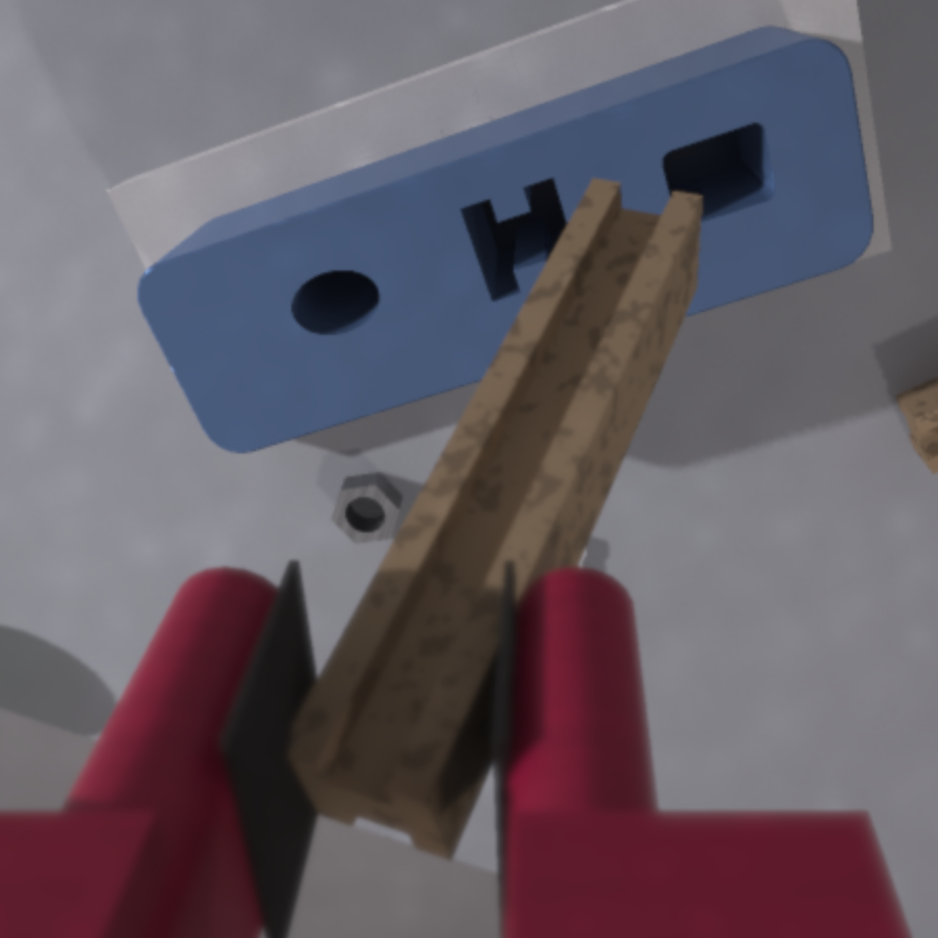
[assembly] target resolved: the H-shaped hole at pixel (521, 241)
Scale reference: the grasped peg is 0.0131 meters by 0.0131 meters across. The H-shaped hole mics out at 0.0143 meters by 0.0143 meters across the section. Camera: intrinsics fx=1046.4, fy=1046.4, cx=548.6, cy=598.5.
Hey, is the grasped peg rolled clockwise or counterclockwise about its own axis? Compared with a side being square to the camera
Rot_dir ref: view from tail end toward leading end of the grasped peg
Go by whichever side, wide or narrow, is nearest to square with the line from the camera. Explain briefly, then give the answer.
Across its leading end, its midline runs from x=594, y=225 to x=699, y=244
Square to the camera, that would run from x=597, y=209 to x=695, y=259
So it's rolled about 21° counterclockwise
So: counterclockwise

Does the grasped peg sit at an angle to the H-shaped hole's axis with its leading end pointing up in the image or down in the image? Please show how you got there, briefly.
Leading end at x=646, y=234
50 mm back along its center line: x=489, y=558
If it were straight, that would be at x=702, y=376
The difference has a component of 219.4 px down in the image
At about 10.44 px/mm, that's 219.4 / 10.44 = 21.0 mm
Its tail end leans asin(21.0 / 50) = 25° that way, so its leading end points up in the image
So: up

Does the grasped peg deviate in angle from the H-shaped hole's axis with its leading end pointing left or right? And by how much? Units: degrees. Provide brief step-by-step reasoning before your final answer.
Leading end at x=646, y=234
50 mm back along its center line: x=489, y=558
If it were straight, that would be at x=702, y=376
The difference has a component of 203.2 px left
At about 11.41 px/mm, that's 203.2 / 11.41 = 17.8 mm
Its tail end leans asin(17.8 / 50) = 21° that way, so its leading end points right
So: 21 degrees right

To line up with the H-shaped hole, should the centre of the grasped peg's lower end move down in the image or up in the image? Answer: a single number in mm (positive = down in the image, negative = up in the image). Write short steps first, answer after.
Leading end at x=646, y=234, H-shaped hole at x=521, y=241
Gap along the axis ≈ 30.3 mm
Pushed straight in, it lands at x=628, y=187
Its miss has a component of 53.6 px up in the image
Scale that way ≈ 7.14 px/mm
Offset = 53.6 / 7.14 = 7.5 mm
So: 7.5

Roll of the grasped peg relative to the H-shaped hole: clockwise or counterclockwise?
clockwise

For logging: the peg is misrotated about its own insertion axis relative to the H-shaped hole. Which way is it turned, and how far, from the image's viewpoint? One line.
clockwise 18 degrees

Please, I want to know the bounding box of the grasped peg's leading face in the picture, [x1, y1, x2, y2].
[593, 179, 702, 286]

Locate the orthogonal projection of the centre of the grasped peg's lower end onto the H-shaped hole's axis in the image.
x=518, y=297
